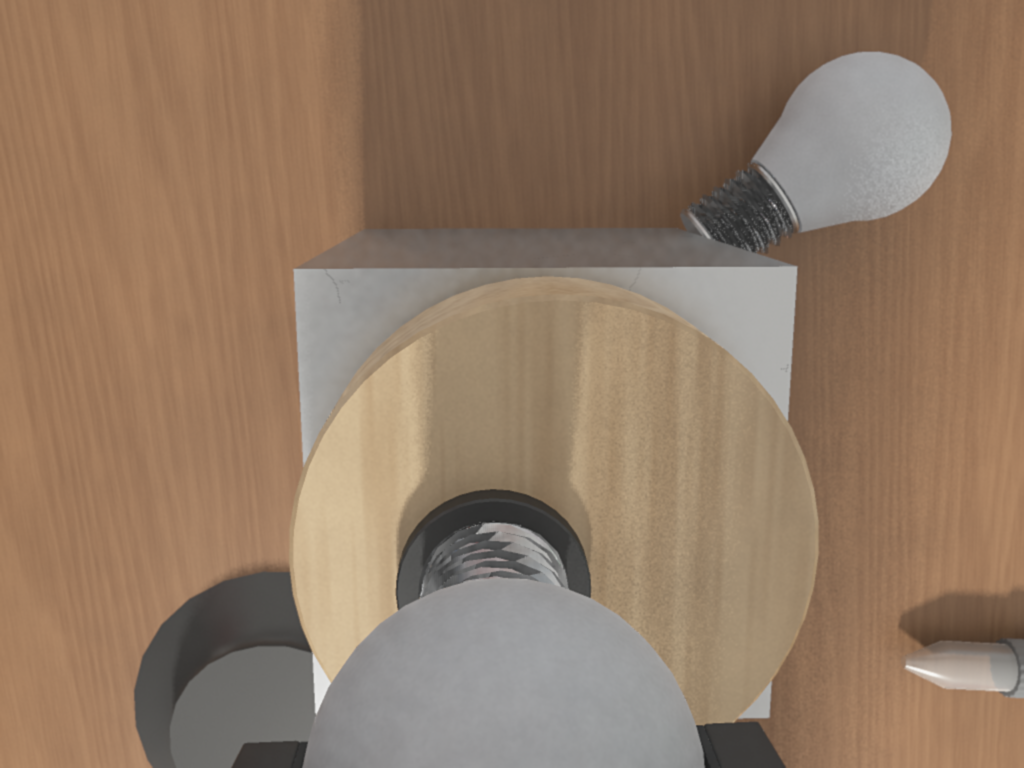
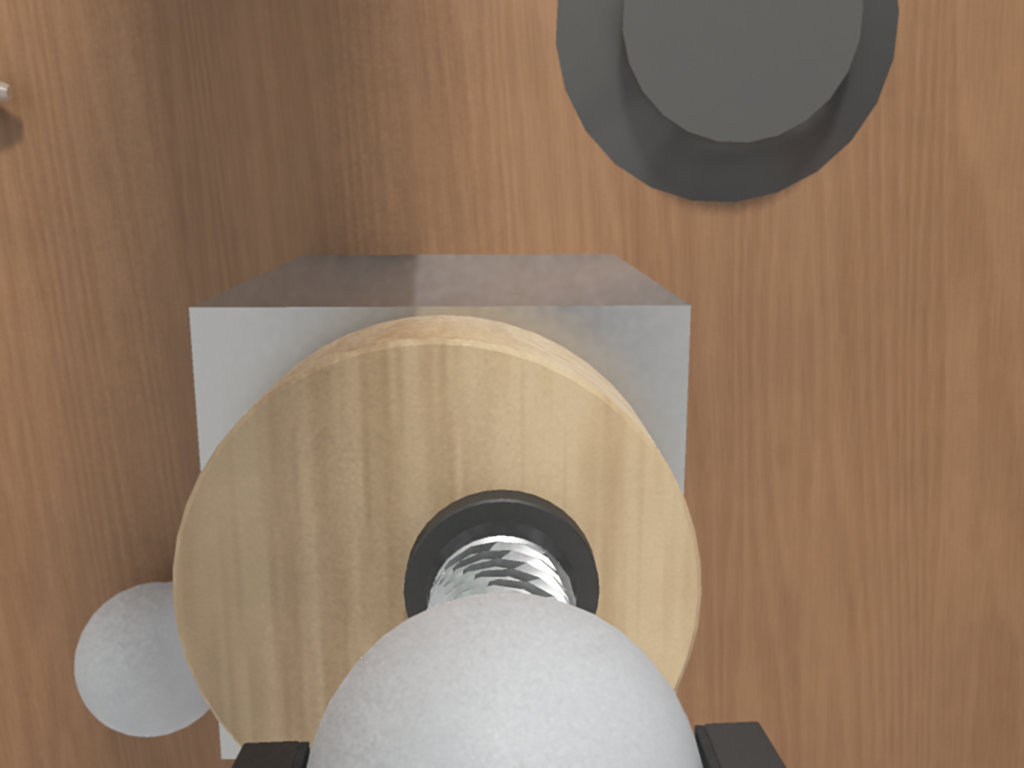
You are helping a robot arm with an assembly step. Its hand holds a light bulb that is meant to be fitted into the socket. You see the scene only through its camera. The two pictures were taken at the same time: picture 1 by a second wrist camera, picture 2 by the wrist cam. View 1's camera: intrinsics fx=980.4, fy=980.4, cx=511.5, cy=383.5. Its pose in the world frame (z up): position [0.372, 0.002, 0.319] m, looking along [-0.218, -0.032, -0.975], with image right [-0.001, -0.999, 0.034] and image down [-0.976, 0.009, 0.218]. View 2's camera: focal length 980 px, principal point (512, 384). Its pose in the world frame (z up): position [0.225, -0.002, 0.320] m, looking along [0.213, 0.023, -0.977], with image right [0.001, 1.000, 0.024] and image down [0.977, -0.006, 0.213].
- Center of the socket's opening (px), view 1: (493, 592)
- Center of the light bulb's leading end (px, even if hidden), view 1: (494, 586)
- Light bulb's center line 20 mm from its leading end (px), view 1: (497, 640)
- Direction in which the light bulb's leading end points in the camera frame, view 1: [-0.04, -0.22, 0.97]
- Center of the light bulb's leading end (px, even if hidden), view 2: (501, 599)
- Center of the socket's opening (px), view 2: (501, 592)
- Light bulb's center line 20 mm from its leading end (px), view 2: (502, 653)
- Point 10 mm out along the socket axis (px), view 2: (502, 618)
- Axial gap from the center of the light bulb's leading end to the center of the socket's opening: 0.2 mm
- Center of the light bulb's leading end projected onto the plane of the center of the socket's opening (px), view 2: (501, 599)
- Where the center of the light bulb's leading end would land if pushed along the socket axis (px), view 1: (494, 586)

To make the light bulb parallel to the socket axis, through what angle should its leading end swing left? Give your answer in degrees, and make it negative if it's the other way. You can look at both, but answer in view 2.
0

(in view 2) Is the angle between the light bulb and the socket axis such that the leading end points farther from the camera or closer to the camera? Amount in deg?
0°

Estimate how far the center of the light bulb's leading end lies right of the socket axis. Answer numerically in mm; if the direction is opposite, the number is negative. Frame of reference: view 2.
-0.1

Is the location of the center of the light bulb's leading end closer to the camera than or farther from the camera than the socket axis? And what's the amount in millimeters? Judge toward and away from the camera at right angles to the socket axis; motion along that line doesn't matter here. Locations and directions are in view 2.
1.2 mm farther
